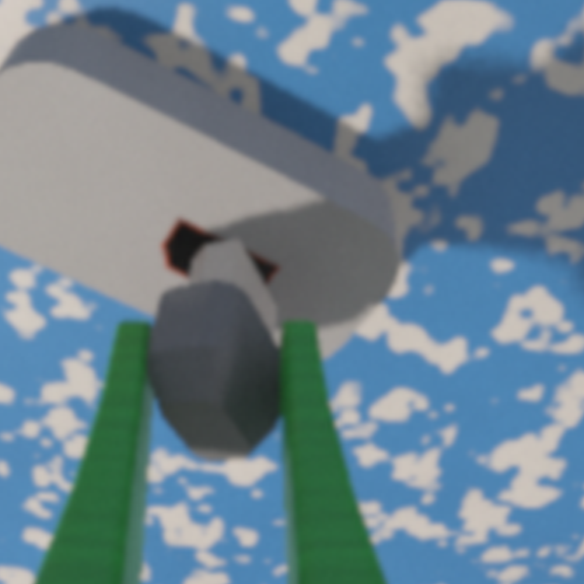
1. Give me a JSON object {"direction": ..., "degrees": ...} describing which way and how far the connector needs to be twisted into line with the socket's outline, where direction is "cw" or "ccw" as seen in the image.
{"direction": "ccw", "degrees": 39}
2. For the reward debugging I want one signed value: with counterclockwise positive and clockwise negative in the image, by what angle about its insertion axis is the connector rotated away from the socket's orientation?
-39°
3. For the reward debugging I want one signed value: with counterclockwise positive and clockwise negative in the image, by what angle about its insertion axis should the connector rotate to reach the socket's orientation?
39°
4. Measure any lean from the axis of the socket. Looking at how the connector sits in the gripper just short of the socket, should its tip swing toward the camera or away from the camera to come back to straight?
Its tip should swing 9° away from the camera.
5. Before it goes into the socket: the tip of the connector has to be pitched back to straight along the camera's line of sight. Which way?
Away from the lens
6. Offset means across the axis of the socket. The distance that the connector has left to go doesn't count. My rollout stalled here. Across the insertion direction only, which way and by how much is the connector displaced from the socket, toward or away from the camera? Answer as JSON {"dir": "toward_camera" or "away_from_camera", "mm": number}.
{"dir": "away_from_camera", "mm": 1}
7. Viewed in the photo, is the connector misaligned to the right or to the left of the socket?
Right
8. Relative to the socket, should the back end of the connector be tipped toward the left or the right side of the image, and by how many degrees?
Toward the right side, 2 degrees
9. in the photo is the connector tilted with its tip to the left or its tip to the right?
right
